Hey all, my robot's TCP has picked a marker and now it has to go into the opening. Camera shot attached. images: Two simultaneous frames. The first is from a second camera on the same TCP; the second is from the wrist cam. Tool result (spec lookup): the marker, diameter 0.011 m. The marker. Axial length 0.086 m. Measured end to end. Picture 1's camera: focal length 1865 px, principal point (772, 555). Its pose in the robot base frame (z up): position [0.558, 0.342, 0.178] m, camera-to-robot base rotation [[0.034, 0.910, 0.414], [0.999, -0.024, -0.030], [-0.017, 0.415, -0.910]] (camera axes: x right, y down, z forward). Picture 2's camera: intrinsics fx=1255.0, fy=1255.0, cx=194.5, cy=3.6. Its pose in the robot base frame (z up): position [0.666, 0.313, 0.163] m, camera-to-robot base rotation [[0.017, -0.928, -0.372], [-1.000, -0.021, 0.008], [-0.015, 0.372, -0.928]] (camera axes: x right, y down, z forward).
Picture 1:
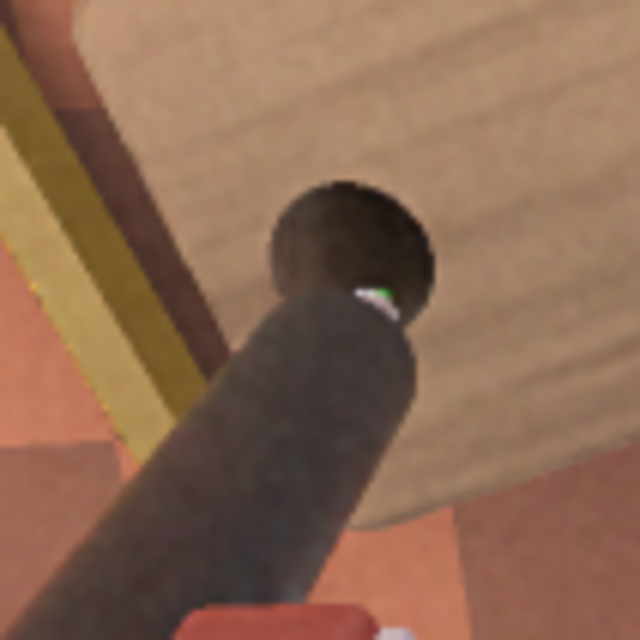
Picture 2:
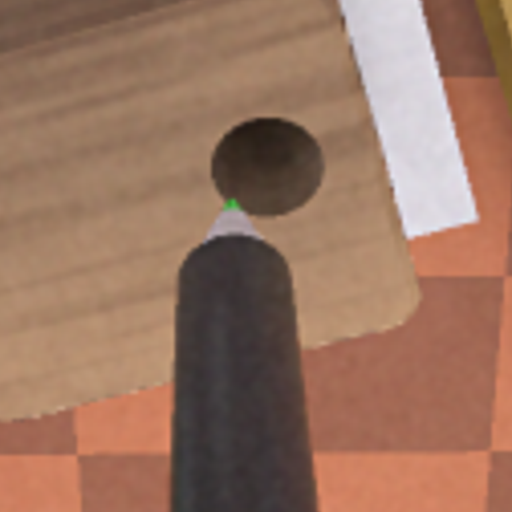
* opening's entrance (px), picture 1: (352, 264)
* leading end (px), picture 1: (383, 296)
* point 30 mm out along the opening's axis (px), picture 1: (245, 394)
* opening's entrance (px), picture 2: (267, 167)
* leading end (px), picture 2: (231, 204)
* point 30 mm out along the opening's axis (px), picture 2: (280, 330)
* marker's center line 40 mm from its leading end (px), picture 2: (241, 463)
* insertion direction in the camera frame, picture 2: [0.01, -0.37, 0.93]
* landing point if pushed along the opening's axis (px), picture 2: (230, 165)
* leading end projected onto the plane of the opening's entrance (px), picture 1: (405, 265)
